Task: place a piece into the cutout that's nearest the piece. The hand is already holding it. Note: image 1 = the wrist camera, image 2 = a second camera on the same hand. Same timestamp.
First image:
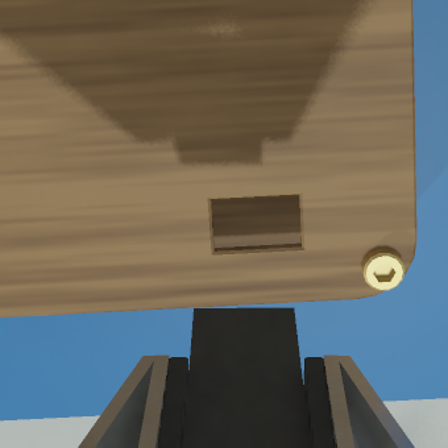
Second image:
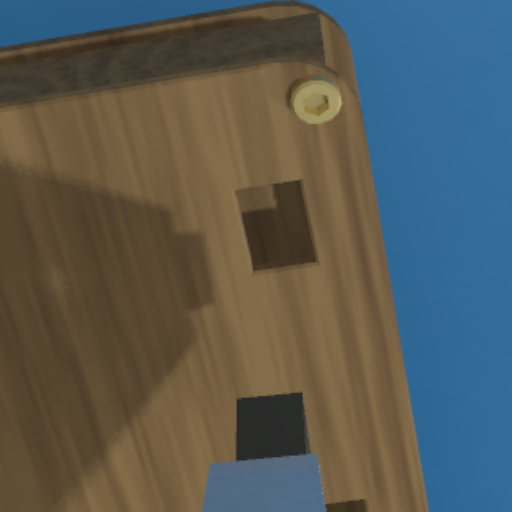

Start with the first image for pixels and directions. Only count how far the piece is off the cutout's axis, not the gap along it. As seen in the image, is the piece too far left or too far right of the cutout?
Too far left

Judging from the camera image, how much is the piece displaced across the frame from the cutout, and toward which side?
1.8 mm toward the left

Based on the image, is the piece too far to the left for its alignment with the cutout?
Yes

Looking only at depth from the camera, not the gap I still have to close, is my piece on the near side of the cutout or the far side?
It's on the near side.

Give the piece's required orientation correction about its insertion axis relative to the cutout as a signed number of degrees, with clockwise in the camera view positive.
-3°
